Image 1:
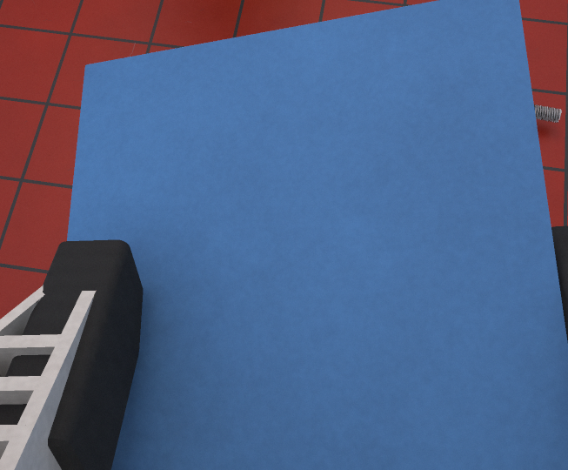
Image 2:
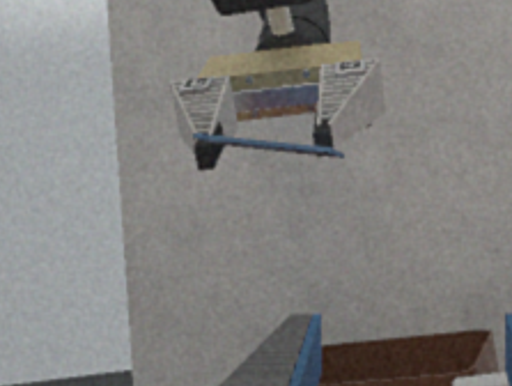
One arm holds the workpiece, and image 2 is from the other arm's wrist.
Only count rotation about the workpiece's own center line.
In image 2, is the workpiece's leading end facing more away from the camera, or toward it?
Toward
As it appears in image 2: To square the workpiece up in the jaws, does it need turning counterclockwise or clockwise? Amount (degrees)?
12° counterclockwise
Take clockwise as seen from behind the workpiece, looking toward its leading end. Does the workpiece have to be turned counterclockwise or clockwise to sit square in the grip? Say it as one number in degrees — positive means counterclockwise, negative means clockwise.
-12
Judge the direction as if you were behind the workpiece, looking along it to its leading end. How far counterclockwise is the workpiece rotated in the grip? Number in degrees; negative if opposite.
12
